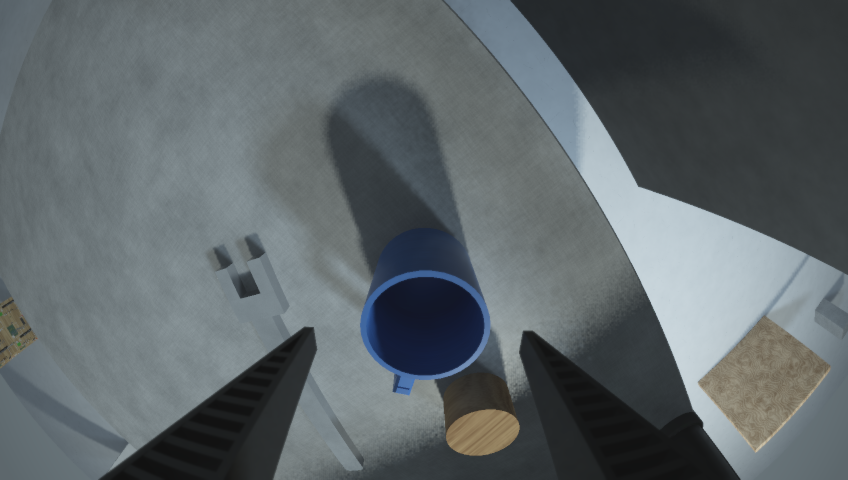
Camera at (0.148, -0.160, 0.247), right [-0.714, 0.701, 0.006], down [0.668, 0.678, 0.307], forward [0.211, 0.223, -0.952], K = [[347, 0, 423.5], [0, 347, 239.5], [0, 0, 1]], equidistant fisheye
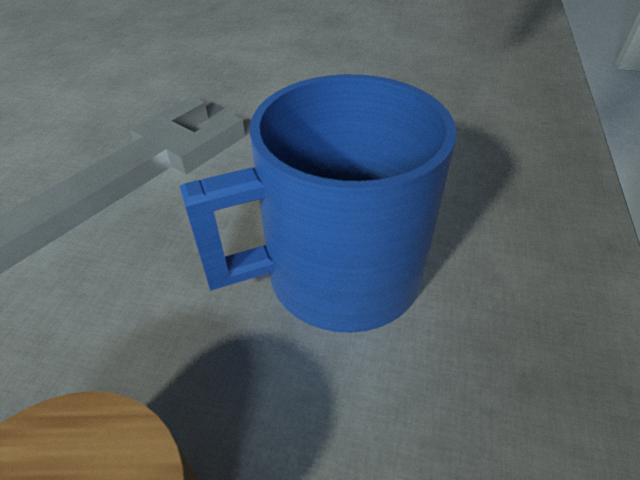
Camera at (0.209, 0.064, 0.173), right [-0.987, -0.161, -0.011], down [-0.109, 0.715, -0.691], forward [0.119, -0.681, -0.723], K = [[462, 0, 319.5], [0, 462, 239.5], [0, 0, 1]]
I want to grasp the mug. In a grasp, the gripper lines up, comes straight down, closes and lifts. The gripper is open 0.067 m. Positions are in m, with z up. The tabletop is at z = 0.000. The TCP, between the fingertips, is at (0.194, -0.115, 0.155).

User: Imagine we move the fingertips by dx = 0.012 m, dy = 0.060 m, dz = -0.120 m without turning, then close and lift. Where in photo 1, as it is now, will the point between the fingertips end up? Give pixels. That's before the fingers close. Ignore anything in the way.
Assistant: (468, 304)

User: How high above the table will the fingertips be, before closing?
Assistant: 0.035 m

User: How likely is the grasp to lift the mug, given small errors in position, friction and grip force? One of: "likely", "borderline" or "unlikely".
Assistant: likely

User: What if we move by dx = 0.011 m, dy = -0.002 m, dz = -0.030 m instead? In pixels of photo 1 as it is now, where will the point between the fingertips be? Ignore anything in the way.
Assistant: (395, 314)

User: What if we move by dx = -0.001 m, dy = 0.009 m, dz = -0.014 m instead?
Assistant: (437, 333)

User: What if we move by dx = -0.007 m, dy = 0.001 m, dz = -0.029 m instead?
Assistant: (432, 291)

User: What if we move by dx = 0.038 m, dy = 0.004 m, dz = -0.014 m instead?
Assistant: (357, 382)
